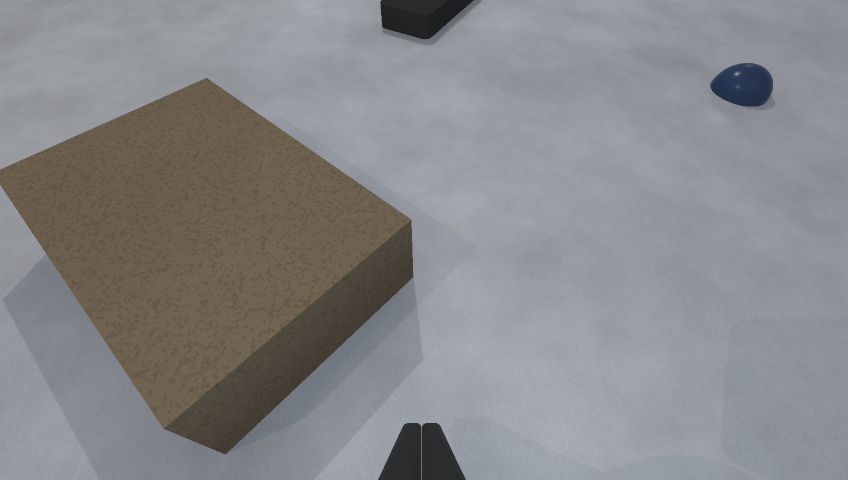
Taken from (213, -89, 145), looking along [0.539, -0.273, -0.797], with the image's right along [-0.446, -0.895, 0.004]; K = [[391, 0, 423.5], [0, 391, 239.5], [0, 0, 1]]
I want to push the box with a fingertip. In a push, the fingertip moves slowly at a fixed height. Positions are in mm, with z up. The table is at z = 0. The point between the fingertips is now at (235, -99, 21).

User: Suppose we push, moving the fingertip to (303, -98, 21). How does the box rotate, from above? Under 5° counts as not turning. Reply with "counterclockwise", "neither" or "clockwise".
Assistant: counterclockwise
